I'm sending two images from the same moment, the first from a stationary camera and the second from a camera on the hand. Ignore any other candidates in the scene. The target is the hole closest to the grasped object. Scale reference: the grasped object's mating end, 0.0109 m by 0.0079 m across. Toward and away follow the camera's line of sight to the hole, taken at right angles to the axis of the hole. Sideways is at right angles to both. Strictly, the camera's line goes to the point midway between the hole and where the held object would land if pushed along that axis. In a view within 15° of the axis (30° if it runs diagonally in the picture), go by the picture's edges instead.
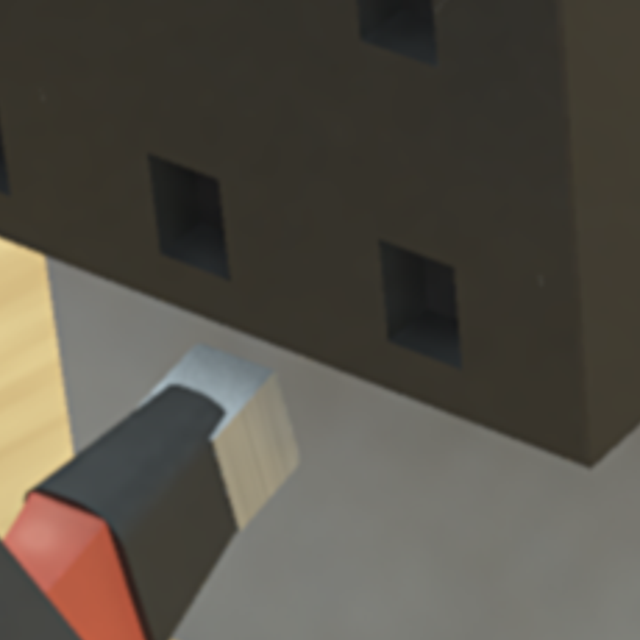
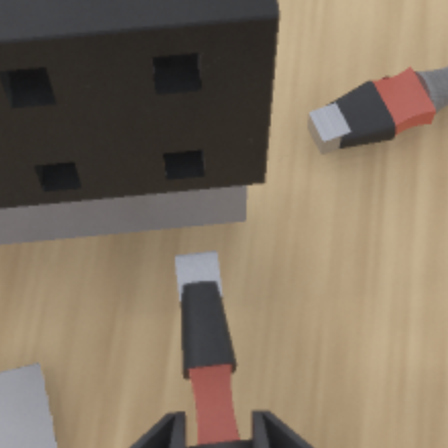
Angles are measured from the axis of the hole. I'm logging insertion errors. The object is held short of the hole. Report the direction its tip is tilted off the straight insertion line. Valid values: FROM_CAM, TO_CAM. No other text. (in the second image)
TO_CAM
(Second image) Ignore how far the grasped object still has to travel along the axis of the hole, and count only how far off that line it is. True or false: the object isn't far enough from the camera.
True
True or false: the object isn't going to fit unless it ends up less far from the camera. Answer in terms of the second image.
False
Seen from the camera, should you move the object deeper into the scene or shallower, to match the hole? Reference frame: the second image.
Deeper
